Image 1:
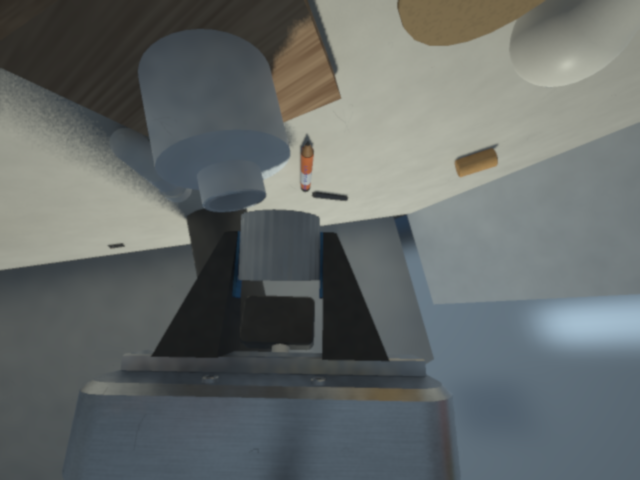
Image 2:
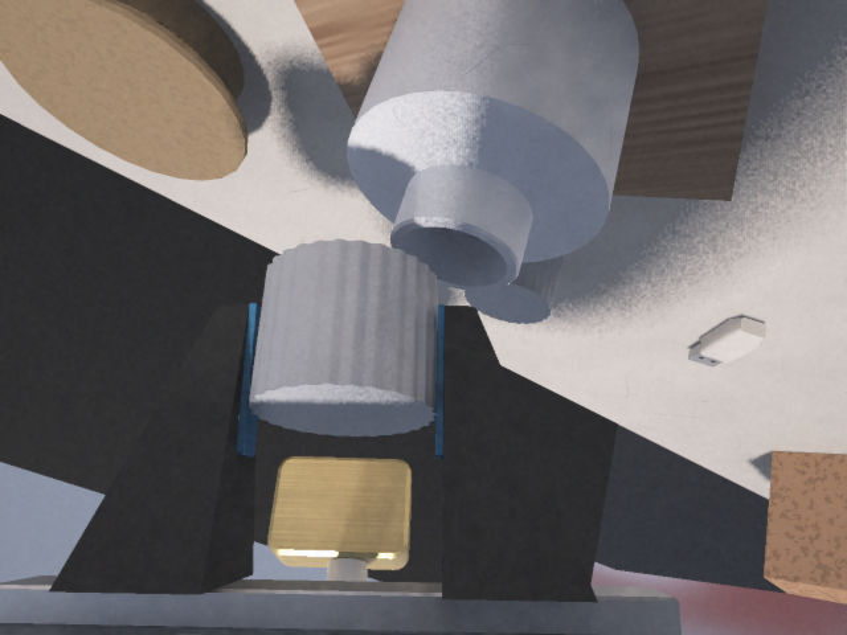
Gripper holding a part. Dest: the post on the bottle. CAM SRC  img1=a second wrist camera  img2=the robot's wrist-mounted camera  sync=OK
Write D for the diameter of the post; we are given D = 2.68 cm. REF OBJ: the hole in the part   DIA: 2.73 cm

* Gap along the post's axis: 11.2 mm
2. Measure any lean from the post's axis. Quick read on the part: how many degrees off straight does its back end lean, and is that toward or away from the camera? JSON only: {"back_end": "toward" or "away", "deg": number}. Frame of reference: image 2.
{"back_end": "toward", "deg": 3}
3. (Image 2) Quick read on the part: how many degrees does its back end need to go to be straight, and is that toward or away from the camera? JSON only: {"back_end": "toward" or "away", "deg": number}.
{"back_end": "away", "deg": 3}
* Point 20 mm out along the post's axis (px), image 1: x=245, y=247
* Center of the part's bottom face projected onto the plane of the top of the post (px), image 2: x=370, y=235
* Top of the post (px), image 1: x=235, y=202
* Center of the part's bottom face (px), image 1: x=281, y=217
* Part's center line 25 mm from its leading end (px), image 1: x=279, y=276
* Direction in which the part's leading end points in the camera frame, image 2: [0.02, -0.91, 0.41]
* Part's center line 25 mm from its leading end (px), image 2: x=344, y=407
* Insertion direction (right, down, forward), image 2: [0.27, -0.88, 0.39]
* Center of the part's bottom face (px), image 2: x=353, y=283
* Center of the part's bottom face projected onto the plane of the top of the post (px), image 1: x=275, y=193
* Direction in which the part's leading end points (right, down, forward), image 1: [0.01, -0.99, 0.12]
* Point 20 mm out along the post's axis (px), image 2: x=426, y=348
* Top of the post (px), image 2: x=453, y=258
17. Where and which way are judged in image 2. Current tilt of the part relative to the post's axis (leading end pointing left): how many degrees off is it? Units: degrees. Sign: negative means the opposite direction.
14
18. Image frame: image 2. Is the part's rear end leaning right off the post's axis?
Yes
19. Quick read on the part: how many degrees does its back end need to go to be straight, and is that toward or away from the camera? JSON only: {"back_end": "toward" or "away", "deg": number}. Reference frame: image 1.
{"back_end": "toward", "deg": 3}
